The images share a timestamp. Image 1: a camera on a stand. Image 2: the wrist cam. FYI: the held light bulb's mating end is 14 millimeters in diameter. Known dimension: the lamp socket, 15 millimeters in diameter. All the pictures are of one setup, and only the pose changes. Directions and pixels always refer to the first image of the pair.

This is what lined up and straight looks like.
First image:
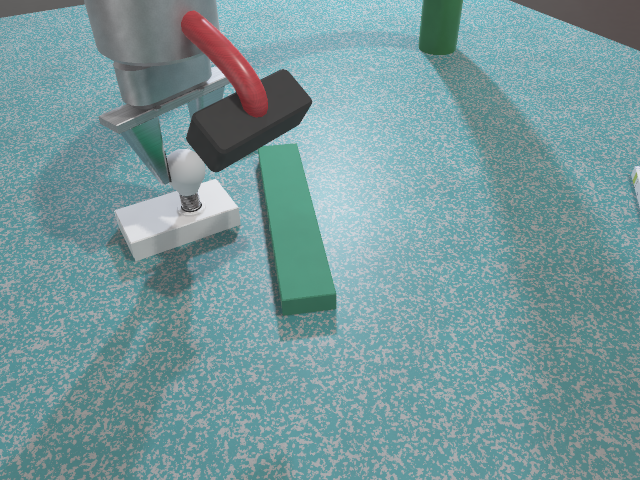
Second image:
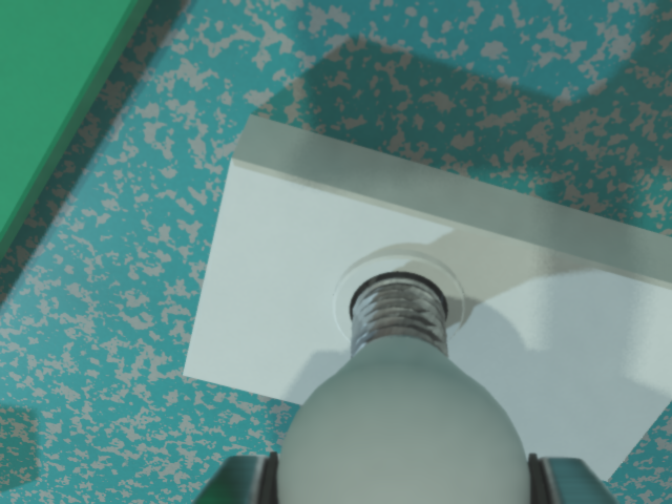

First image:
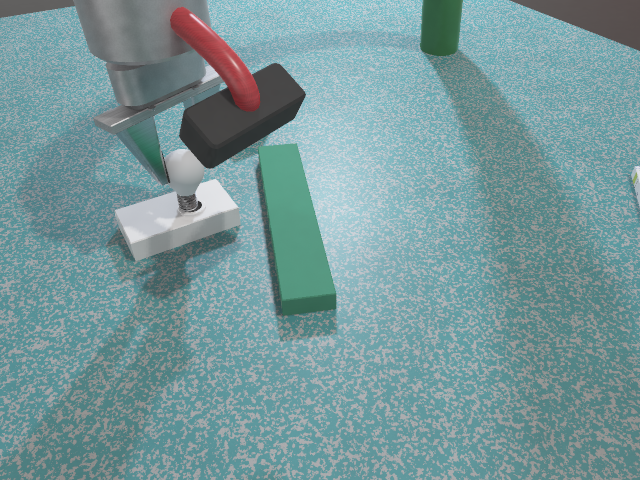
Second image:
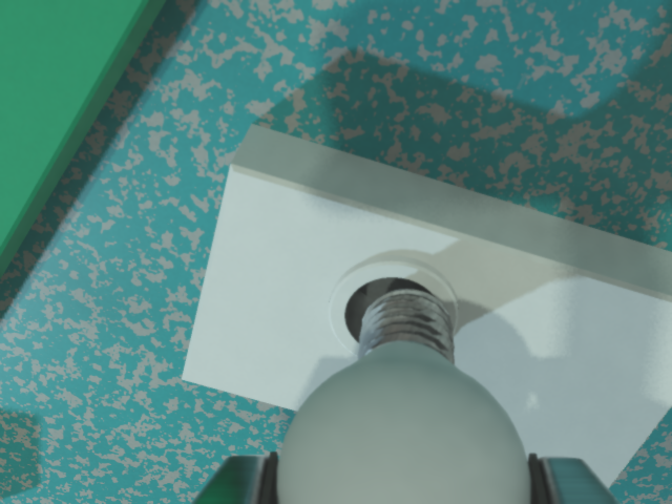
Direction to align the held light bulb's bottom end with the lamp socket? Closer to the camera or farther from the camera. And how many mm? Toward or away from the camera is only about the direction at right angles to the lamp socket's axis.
Farther, 0.7 mm

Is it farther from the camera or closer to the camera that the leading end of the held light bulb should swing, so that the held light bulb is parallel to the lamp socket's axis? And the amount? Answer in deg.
Closer, 1°

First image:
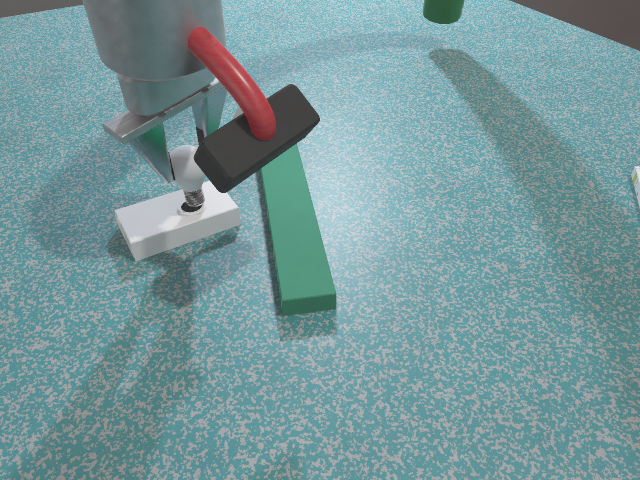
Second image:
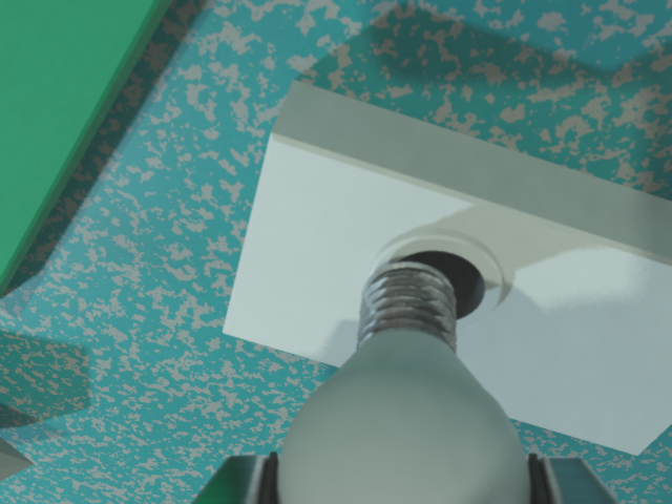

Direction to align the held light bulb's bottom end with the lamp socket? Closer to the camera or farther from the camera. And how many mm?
Closer, 1.4 mm

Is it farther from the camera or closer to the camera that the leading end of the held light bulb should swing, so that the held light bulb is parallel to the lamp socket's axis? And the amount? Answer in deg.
Closer, 1°

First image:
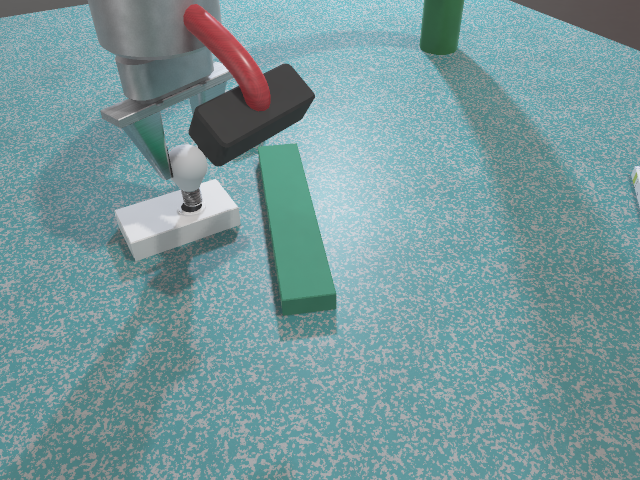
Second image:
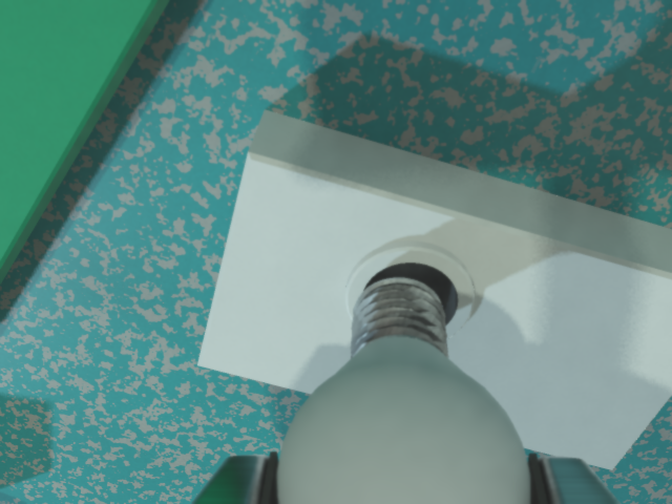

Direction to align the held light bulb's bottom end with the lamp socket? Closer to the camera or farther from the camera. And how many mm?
Closer, 0.6 mm

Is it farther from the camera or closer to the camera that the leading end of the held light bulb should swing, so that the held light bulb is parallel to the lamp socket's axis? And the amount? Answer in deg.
0°
